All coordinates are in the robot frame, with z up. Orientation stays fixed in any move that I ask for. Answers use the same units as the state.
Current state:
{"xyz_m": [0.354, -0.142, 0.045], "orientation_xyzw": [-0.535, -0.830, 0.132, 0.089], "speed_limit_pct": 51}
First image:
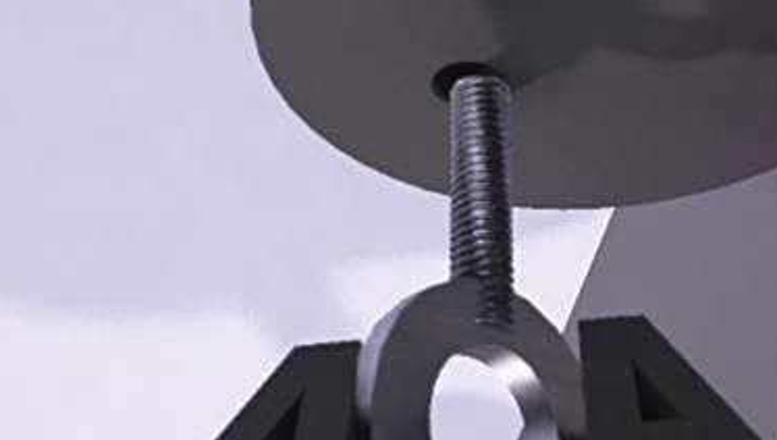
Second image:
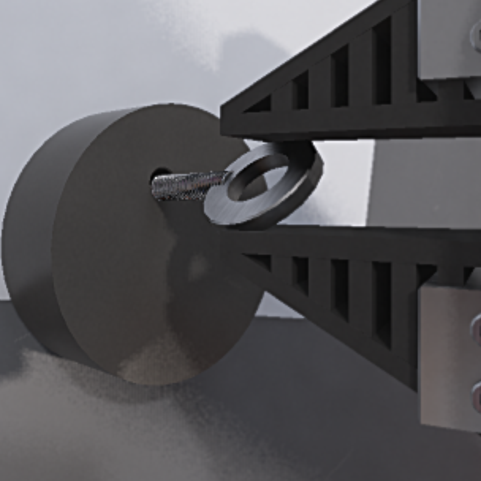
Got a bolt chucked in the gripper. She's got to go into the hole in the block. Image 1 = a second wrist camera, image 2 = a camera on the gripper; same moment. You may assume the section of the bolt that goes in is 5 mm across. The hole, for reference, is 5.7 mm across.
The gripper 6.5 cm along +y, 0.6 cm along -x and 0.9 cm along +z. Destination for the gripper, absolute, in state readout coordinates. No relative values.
[0.348, -0.077, 0.054]

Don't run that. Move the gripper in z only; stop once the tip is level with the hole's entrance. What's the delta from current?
[0.000, 0.000, 0.000]
